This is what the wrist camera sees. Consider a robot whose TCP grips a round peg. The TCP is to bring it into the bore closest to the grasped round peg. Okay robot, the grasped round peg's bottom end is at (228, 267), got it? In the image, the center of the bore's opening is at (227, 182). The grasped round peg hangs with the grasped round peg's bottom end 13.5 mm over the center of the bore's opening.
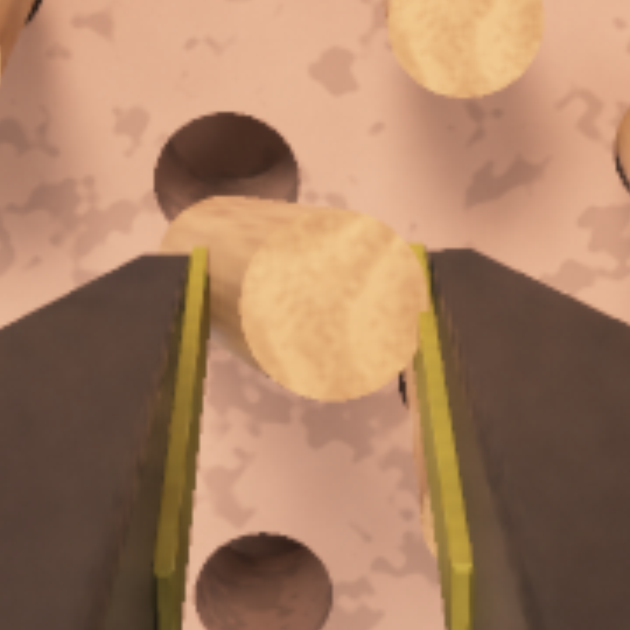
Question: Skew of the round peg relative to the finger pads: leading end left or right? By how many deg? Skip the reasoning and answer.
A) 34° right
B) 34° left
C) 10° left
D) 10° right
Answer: C

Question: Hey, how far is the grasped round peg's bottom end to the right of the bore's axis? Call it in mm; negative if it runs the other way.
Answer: 1

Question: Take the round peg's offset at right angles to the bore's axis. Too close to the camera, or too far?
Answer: Too far.

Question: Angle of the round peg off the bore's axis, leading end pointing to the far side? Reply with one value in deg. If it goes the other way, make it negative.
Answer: 19

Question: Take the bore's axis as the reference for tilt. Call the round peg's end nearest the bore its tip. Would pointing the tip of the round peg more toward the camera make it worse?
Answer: No
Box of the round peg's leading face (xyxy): [156, 195, 299, 340]
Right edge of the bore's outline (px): (299, 187)
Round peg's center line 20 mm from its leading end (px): (281, 286)
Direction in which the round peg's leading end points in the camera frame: [-0.19, 0.04, 0.98]
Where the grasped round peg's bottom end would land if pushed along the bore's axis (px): (233, 195)
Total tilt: 20°
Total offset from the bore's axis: 1 mm
